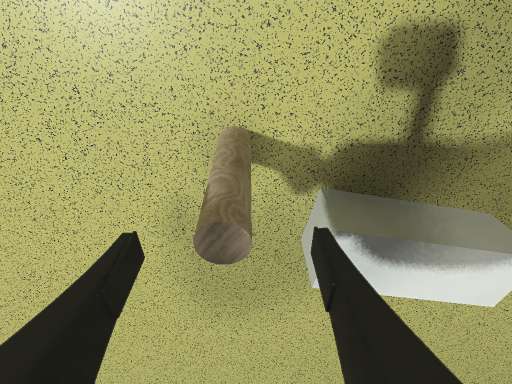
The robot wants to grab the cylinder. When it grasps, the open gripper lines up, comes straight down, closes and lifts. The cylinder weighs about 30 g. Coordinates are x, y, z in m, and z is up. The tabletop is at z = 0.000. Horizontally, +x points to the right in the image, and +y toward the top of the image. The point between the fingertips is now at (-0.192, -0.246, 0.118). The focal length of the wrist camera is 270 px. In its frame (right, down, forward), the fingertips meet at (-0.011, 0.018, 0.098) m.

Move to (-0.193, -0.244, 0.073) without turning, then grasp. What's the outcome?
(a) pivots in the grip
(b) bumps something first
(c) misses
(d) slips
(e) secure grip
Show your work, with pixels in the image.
Open fingertips: (167, 177) and (291, 174)
Their height above the table: 0.073 m
Way in: clear.
The fingers overlap it by 0.036 m from their tips.
Width at the pads: 0.021 m
Once gripped, the pads press on it about 15° from head-on.
Weight: about 30 g
Center of mass: (230, 177), 0.009 m horizontally from the middle of where it's gripped
The pads can hold that.
Answer: e

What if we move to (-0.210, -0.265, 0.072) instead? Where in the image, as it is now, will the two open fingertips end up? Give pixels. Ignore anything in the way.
(143, 210) and (257, 207)

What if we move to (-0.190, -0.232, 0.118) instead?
(136, 212) and (322, 207)

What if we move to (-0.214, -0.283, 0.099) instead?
(125, 272) and (250, 269)

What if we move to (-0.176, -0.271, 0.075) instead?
(206, 222) and (319, 219)

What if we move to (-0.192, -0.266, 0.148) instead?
(123, 361) and (323, 355)

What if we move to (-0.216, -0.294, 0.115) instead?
(115, 315) and (247, 312)

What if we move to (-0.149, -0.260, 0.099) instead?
(258, 236) and (395, 232)

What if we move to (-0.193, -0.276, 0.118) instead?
(154, 295) and (300, 291)
